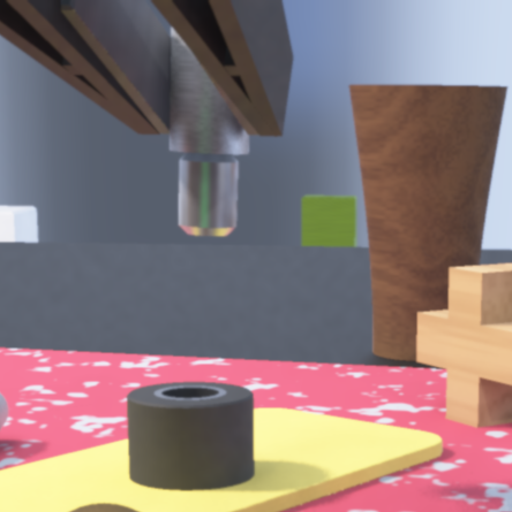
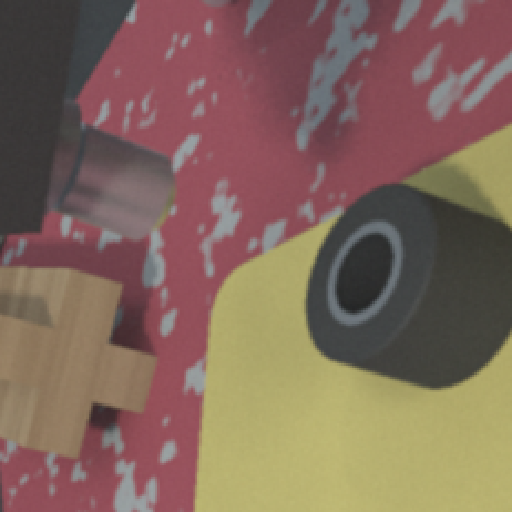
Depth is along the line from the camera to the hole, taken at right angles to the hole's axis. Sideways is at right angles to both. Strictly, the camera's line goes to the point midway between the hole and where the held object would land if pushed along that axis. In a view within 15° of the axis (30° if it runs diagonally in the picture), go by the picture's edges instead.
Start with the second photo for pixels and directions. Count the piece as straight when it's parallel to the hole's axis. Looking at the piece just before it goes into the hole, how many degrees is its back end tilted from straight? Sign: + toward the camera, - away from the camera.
-2°
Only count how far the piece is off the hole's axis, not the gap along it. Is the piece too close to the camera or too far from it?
Too far
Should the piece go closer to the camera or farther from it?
Closer
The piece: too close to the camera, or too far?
Too far
